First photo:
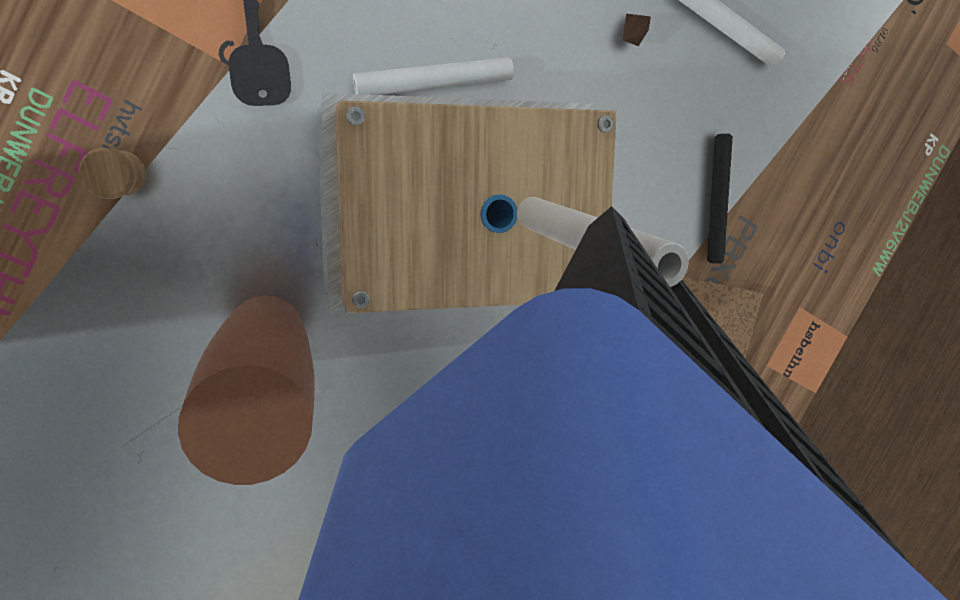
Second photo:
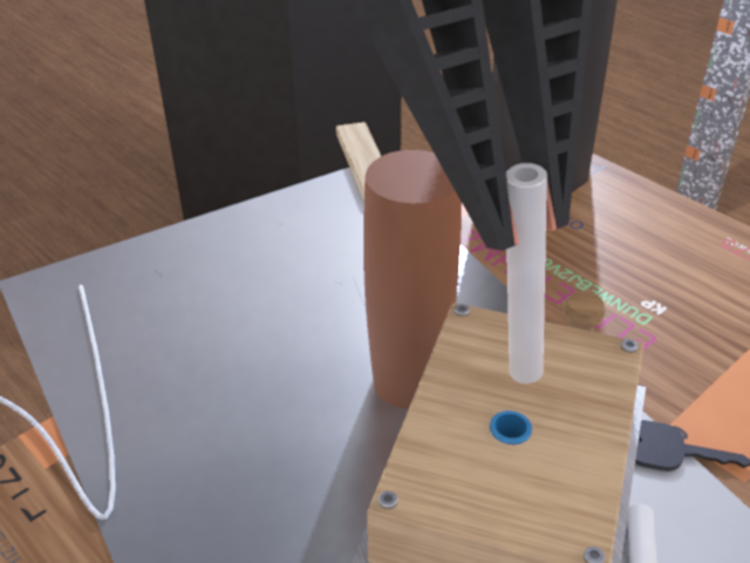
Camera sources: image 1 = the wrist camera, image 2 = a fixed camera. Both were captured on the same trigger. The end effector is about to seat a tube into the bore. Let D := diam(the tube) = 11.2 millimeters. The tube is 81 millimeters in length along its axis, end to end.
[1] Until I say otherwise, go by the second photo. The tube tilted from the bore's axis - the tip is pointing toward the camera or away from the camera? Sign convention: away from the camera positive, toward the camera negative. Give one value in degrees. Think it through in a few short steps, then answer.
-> Tip at (526, 370)
50 mm back along its center line: (526, 258)
If it were straight, that would be at (543, 253)
The difference has a component of 6.7 px toward the camera
At about 2.06 px/mm, that's 6.7 / 2.06 = 3.3 mm
Its rear end leans asin(3.3 / 50) = 4° that way, so its tip points away from the camera
=> 4

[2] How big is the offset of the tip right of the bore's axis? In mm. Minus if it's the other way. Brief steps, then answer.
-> Tip at (526, 370), bore at (511, 425)
Gap along the axis ≈ 31.0 mm
Pushed straight in, it lands at (517, 431)
Its miss has a component of 6.9 px right
Scale that way ≈ 2.83 px/mm
Offset = 6.9 / 2.83 = 2.4 mm
=> 2.4

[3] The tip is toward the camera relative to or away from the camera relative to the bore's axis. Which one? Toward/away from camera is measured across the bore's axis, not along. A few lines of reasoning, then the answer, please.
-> The second photo: tip at (526, 370), bore at (511, 425)
The first photo: tip at (531, 212), bore at (499, 214)
Let g be the gap along the axis, d the offset away from the second photo's camera, and s the offset to the right in the second photo
s ≈ 2.4 mm
In the second photo it looks 18.8 mm out along the axis: 0.66 g + 0.75 d = 18.8
In the first photo it looks 10.7 mm out along the axis: 0.3 g - 0.9 d - 0.31 s = 10.7
Solving: g = 31.1 mm, d = -2.3 mm
=> Toward

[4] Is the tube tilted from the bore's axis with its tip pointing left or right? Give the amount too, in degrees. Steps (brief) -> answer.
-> Tip at (526, 370)
50 mm back along its center line: (526, 258)
If it were straight, that would be at (543, 253)
The difference has a component of 16.1 px left
At about 3.41 px/mm, that's 16.1 / 3.41 = 4.7 mm
Its rear end leans asin(4.7 / 50) = 5° that way, so its tip points right
=> Right, 5°
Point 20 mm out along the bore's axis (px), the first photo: (516, 217)
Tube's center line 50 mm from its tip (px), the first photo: (604, 240)
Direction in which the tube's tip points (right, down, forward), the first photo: [-0.34, -0.28, 0.90]
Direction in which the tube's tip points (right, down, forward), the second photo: [0.12, 0.73, 0.67]
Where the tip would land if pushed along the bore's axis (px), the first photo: (504, 207)

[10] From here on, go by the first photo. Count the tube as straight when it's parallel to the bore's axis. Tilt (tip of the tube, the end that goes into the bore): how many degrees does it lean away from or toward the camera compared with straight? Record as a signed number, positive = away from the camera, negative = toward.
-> -5°

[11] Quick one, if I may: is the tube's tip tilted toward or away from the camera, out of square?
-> Toward
